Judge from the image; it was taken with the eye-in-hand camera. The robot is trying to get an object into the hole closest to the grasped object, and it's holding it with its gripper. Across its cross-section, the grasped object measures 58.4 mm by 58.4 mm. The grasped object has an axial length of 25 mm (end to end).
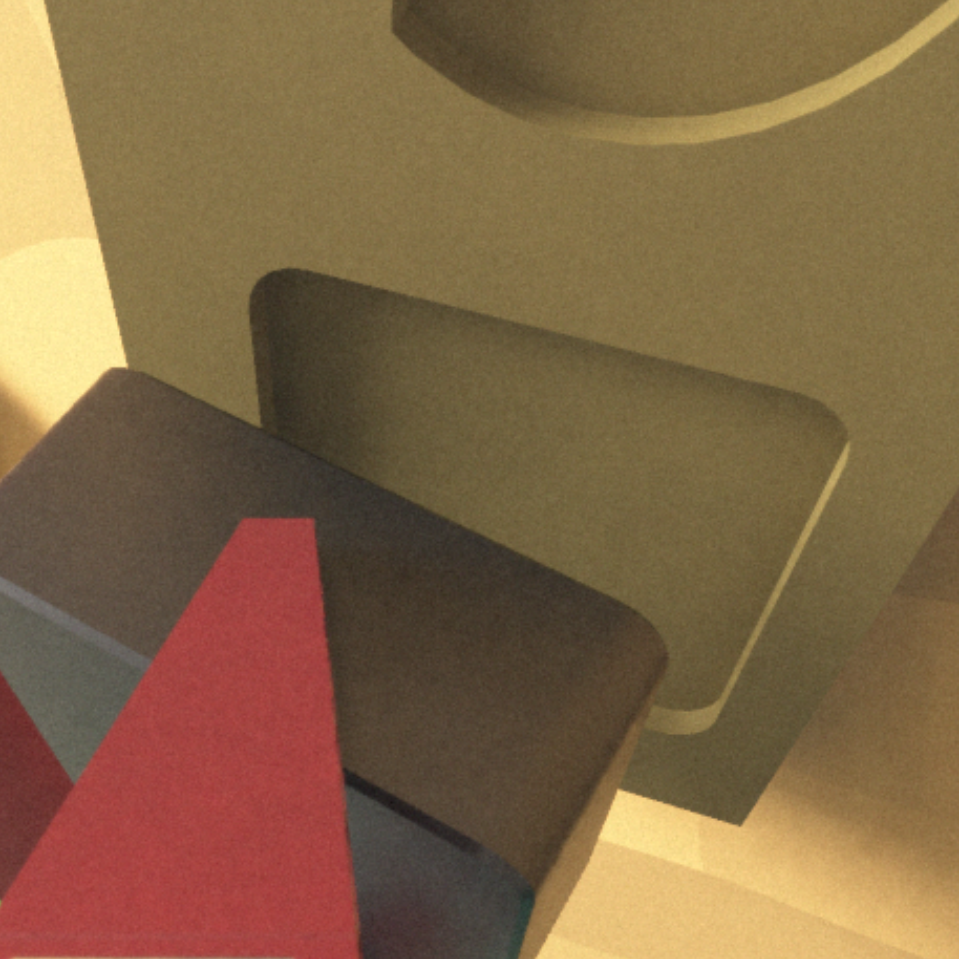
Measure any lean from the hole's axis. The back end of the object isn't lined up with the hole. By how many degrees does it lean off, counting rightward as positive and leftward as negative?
-11°
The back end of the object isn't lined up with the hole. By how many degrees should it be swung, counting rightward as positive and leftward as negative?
+11°
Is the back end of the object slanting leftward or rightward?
It slants leftward.
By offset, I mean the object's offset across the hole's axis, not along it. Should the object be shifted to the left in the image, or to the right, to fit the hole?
It should be shifted to the right.
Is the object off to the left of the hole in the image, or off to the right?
It's off to the left.
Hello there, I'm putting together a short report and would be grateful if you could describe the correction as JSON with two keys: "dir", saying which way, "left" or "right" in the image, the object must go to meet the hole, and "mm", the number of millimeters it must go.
{"dir": "right", "mm": 9}
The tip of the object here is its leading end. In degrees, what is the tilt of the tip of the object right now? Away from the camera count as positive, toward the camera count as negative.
-7°
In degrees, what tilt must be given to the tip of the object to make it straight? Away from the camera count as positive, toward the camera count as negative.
+7°
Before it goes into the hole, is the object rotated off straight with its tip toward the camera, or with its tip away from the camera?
It's rotated with its tip toward the camera.
